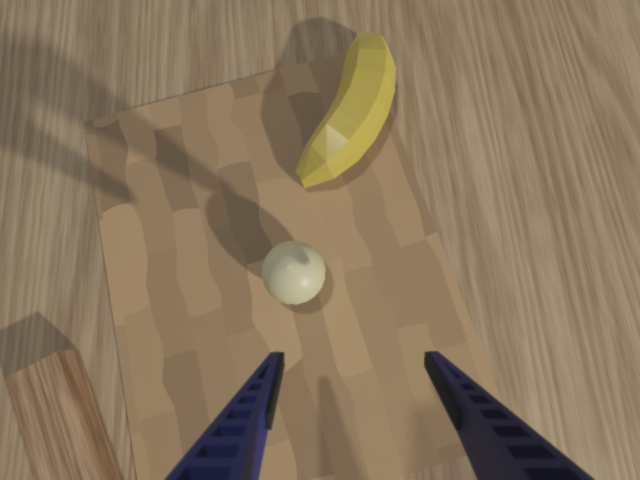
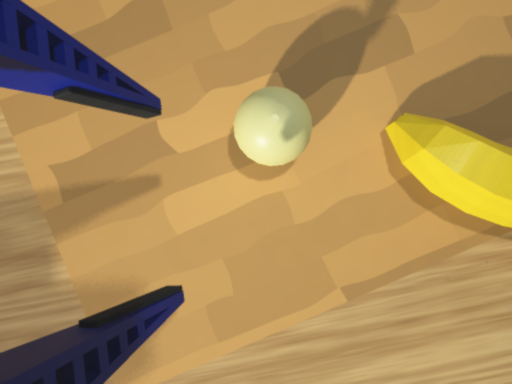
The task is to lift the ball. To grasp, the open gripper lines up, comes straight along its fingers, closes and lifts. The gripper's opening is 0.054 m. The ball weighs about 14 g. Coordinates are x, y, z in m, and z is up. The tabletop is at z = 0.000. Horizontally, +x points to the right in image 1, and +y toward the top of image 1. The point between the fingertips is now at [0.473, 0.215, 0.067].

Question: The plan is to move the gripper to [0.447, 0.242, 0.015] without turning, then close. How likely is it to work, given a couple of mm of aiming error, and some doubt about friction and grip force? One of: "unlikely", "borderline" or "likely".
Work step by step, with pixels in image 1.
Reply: Open fingertips: [250, 296] and [347, 296]
Their height above the table: 0.015 m
Way in: clear.
The fingers overlap it by 0.011 m from their tips.
They meet a corner or a slope.
That's too steep for friction to hold.
Answer: unlikely
